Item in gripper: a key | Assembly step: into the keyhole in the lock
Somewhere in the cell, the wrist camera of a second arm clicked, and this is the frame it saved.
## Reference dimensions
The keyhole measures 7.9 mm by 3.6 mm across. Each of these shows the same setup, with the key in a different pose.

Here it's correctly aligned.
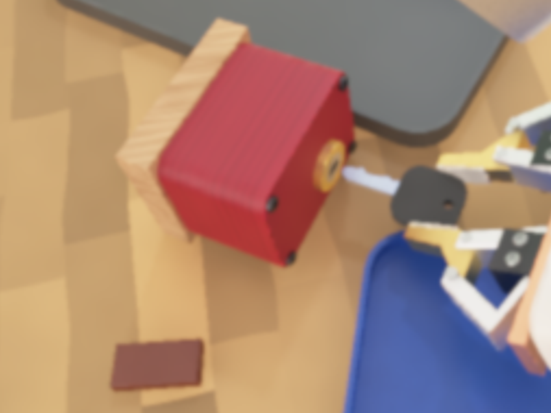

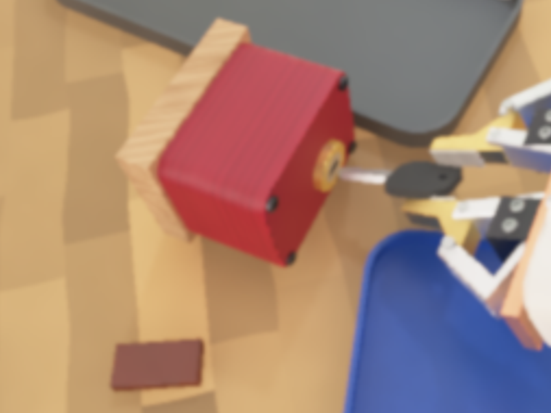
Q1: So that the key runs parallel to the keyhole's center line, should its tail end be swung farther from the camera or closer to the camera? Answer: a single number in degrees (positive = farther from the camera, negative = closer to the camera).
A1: +12
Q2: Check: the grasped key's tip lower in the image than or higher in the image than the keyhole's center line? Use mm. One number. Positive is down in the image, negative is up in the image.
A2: +0.9
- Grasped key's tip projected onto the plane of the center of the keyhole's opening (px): x=334, y=169
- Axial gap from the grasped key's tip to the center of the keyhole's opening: 2.6 mm
